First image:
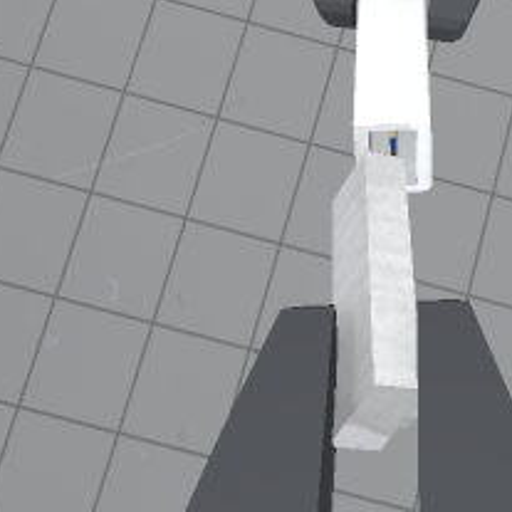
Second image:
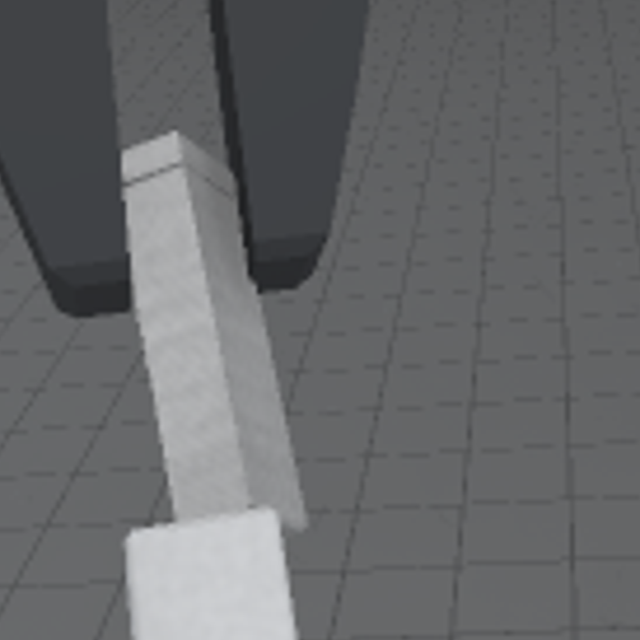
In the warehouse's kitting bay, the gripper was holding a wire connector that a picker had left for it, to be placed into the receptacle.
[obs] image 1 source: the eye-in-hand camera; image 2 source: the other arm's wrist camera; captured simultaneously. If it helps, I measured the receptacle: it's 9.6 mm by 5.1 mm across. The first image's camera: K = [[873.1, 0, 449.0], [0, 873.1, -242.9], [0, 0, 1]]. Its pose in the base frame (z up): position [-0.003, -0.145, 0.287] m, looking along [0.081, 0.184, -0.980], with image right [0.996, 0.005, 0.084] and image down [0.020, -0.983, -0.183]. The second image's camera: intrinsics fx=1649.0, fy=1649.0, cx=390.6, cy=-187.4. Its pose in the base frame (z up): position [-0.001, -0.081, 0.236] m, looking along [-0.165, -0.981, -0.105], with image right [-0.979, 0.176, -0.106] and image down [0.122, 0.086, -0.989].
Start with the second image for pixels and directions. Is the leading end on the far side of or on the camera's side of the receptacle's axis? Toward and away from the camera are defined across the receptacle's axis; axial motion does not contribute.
Far side
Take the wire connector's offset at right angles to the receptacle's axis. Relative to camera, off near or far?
Far
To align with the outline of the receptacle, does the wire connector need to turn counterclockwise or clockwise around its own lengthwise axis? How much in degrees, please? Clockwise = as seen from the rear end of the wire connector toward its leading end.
Counterclockwise, 25.4°
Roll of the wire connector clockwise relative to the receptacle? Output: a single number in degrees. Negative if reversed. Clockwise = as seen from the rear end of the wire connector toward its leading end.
+25.4
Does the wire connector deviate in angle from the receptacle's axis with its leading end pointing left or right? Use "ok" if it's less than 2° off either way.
Right
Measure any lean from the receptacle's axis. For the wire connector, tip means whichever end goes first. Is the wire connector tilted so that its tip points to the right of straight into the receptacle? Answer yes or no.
yes
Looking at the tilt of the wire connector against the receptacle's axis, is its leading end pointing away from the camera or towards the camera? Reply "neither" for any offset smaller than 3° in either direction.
neither
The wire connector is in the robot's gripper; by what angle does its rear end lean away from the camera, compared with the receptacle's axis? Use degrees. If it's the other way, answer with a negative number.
-1.0
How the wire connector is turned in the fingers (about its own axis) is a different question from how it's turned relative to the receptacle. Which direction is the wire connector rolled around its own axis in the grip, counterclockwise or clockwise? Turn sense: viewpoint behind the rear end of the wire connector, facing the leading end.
Clockwise
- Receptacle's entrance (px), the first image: [393, 159]
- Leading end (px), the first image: [367, 177]
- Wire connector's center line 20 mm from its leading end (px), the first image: [376, 381]
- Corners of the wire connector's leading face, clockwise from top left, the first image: [364, 147], [403, 155], [370, 205], [332, 199]
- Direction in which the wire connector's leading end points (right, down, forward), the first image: [-0.12, -0.49, 0.86]
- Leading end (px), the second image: [246, 533]
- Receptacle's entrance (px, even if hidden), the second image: [198, 544]
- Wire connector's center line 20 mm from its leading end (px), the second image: [183, 209]
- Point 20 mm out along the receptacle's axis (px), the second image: [157, 210]
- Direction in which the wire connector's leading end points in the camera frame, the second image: [0.25, 0.80, -0.54]
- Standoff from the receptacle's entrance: 1 mm
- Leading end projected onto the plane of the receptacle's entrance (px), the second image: [247, 544]
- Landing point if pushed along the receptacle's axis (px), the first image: [367, 172]
